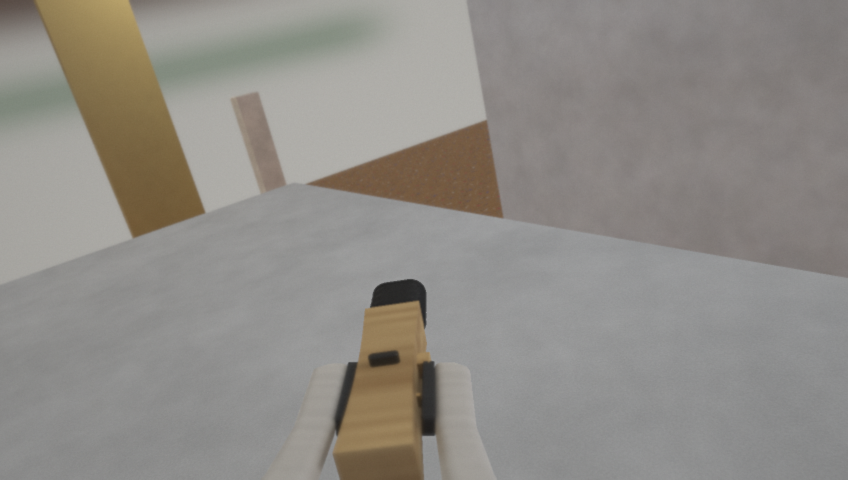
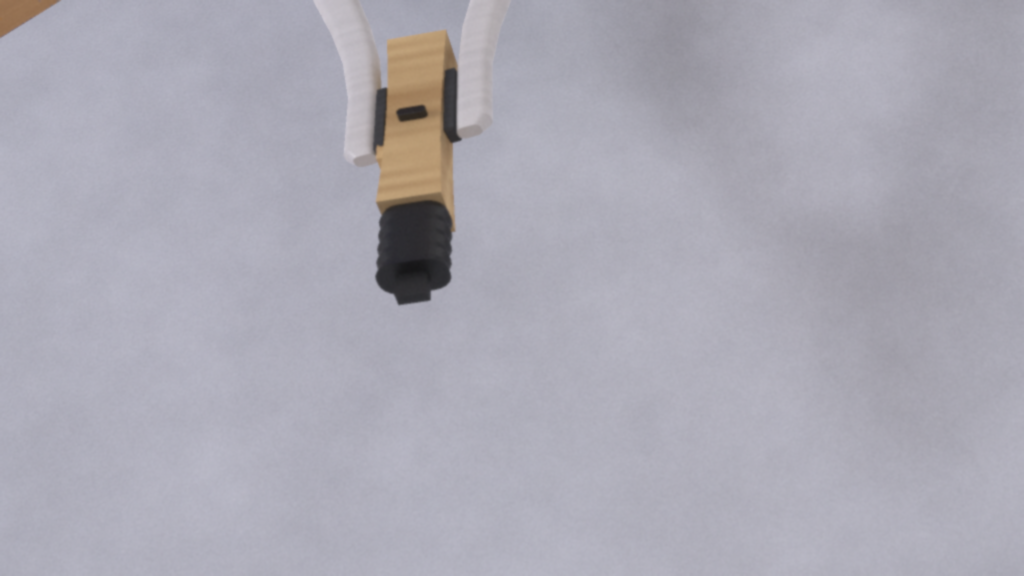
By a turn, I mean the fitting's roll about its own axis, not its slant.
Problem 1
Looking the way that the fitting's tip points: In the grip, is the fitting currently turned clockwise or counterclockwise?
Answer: counterclockwise

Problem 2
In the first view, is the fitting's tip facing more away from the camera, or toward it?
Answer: away

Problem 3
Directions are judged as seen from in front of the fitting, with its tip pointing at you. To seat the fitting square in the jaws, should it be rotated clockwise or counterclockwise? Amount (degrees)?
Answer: 8° counterclockwise

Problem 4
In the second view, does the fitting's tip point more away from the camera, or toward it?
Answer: toward
